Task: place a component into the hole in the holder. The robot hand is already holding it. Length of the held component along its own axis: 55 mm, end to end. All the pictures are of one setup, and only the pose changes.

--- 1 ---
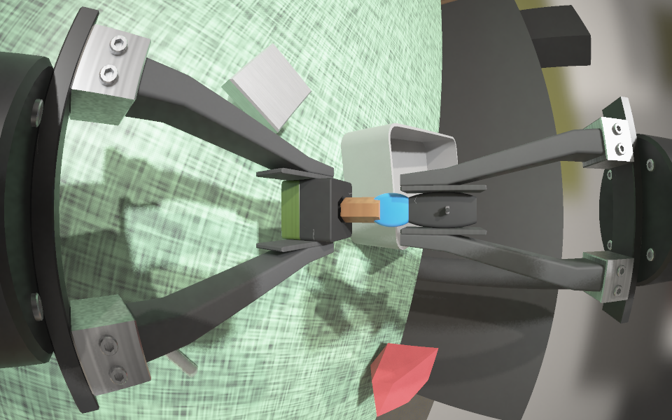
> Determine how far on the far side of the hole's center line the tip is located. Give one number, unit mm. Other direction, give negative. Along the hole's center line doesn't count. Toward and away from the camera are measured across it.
0
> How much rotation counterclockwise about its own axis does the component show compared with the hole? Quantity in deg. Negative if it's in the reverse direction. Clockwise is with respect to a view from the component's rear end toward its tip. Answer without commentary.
0
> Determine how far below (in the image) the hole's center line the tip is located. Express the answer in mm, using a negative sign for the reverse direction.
0
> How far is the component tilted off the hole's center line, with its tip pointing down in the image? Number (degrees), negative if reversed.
0
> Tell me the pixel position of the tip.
(344, 210)
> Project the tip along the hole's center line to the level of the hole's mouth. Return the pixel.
(342, 210)
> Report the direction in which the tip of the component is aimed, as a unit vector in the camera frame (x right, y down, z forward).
[-0.91, 0.00, 0.40]
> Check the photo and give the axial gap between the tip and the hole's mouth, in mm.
1 mm

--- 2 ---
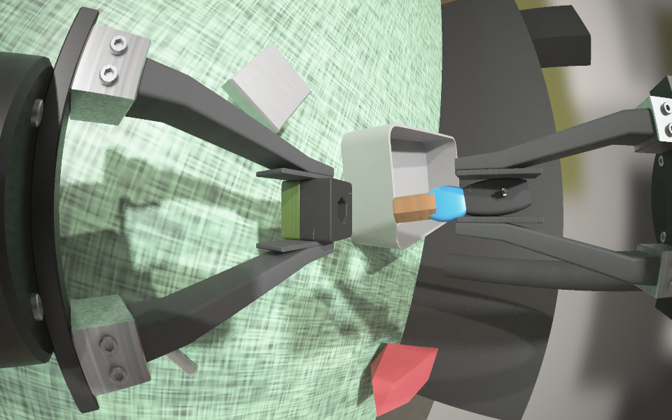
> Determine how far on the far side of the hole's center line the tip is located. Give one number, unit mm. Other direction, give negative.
-2
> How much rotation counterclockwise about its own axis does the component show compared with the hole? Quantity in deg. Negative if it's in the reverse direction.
-16
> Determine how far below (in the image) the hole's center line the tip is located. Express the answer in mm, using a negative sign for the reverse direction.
0
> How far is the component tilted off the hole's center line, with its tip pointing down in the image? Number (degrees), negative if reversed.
7
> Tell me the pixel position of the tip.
(395, 210)
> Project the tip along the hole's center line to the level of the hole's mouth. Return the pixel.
(341, 210)
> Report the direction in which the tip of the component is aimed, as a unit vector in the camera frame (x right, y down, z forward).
[-0.92, 0.12, 0.38]
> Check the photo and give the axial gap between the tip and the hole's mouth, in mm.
23 mm

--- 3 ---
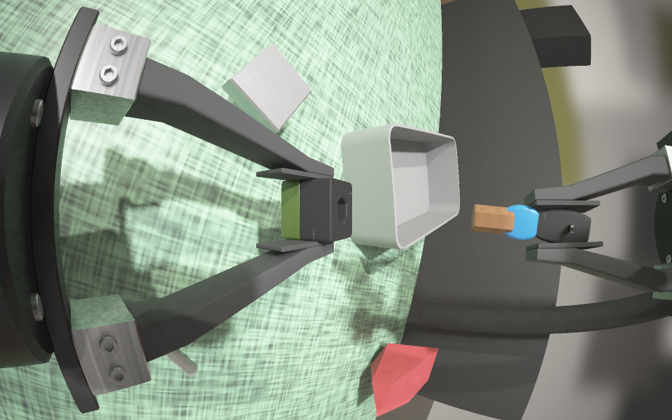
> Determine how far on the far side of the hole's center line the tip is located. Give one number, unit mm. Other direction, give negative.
3
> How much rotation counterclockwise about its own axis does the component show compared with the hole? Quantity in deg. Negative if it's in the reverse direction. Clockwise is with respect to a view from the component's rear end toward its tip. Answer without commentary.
5
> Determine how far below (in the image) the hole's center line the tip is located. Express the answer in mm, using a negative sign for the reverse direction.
3
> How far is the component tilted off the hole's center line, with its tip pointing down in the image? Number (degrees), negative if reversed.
-5
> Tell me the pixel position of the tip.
(473, 217)
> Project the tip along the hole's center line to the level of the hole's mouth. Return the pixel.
(345, 216)
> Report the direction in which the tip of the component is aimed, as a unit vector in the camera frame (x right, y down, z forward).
[-0.91, -0.09, 0.40]
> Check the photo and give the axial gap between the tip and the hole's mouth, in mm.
55 mm

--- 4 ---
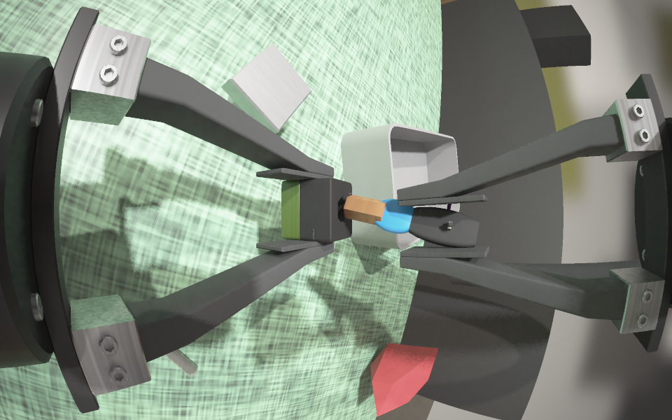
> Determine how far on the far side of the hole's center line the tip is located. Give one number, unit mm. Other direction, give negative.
0
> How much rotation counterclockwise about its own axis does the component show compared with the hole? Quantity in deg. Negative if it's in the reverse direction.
-18
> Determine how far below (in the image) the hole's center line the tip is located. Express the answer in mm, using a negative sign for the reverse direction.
-2
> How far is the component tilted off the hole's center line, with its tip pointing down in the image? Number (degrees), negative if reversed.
-12
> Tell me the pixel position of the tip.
(348, 206)
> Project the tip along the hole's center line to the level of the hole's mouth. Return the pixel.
(342, 206)
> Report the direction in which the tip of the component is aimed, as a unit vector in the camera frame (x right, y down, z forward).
[-0.90, -0.21, 0.39]
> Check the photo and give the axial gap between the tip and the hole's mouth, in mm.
3 mm

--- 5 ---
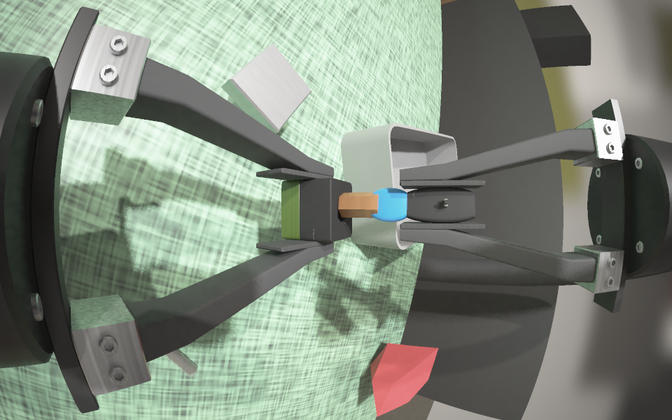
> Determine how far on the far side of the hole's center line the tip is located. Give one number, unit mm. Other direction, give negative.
-1
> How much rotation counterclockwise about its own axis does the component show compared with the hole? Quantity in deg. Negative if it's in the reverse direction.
-10
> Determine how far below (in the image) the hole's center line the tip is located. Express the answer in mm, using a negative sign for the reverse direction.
-2
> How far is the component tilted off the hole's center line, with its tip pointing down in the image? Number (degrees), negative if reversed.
0
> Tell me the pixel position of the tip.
(342, 205)
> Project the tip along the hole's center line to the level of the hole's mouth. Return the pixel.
(341, 205)
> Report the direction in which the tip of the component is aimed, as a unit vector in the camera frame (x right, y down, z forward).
[-0.93, -0.01, 0.37]
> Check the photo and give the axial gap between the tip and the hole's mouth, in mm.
0 mm

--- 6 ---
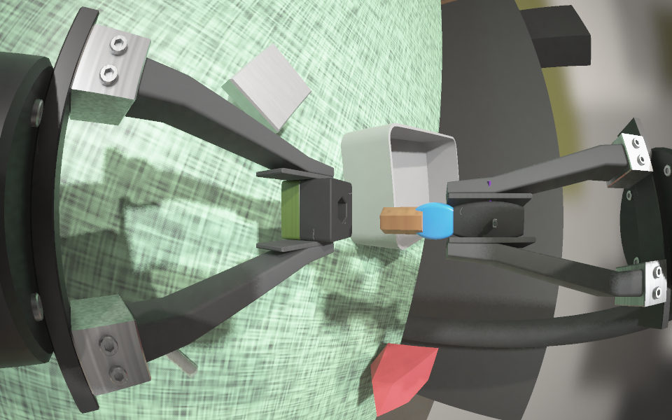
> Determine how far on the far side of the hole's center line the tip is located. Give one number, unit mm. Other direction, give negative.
-2
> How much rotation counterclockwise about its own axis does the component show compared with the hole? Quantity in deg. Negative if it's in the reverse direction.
7
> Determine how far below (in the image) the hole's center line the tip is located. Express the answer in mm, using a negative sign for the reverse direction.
4
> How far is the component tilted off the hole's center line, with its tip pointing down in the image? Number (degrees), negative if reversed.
0
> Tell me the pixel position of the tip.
(383, 220)
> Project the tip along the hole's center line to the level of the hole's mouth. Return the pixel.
(340, 219)
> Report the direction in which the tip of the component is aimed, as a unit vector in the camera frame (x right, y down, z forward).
[-0.88, 0.00, 0.48]
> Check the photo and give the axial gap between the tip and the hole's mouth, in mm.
19 mm

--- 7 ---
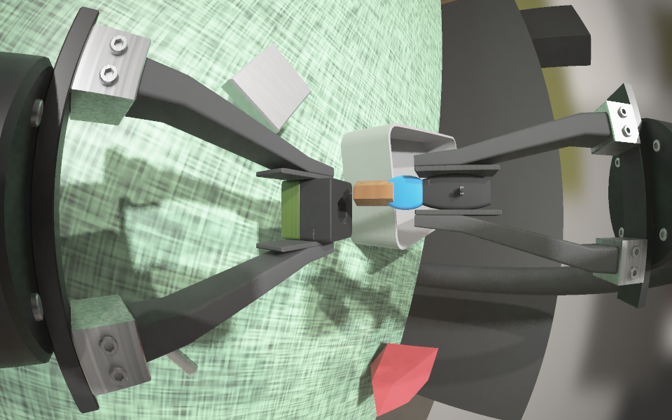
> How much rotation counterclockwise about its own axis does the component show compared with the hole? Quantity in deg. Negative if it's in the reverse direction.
-3
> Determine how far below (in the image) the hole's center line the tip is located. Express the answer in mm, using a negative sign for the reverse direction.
-7
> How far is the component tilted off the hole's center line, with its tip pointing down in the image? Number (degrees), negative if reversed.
0
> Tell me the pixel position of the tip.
(356, 193)
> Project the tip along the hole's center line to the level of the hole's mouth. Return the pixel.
(342, 194)
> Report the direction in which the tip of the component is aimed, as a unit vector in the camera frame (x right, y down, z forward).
[-0.91, 0.00, 0.40]
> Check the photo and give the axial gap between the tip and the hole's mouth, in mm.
7 mm

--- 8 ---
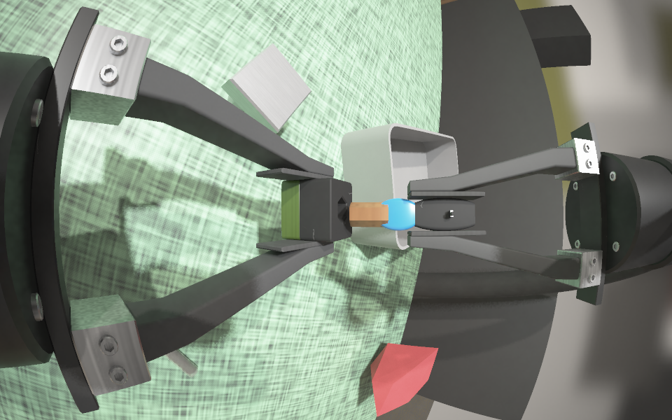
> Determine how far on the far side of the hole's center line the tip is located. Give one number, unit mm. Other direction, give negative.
2
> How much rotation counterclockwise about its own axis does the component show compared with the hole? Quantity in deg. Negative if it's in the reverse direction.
-4
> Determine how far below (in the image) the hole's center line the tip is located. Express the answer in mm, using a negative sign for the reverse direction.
2
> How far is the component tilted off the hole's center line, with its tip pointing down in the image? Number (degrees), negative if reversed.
0
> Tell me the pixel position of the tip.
(350, 214)
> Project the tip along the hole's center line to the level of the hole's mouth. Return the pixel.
(344, 214)
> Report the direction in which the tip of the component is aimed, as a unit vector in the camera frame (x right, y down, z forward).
[-0.98, 0.00, 0.19]
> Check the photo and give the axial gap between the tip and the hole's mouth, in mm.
3 mm
